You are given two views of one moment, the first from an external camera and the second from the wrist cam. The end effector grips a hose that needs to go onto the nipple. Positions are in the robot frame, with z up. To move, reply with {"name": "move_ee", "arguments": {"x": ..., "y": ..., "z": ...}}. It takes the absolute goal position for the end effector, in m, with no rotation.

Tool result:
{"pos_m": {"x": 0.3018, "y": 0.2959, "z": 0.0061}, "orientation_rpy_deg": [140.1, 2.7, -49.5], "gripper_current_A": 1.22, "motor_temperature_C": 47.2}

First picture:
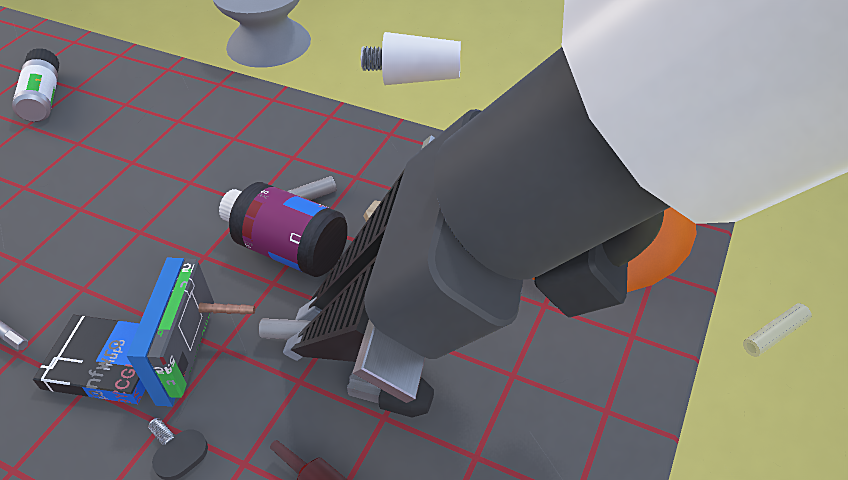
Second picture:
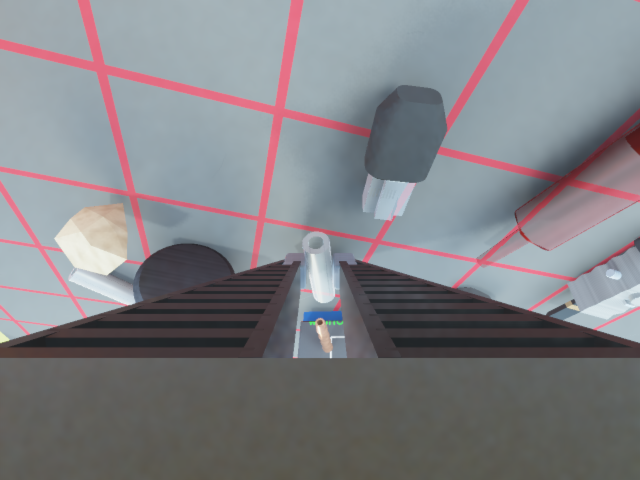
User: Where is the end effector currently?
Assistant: {"x": 0.3018, "y": 0.2959, "z": 0.0061}
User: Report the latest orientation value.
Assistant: [140.1, 2.7, -49.5]
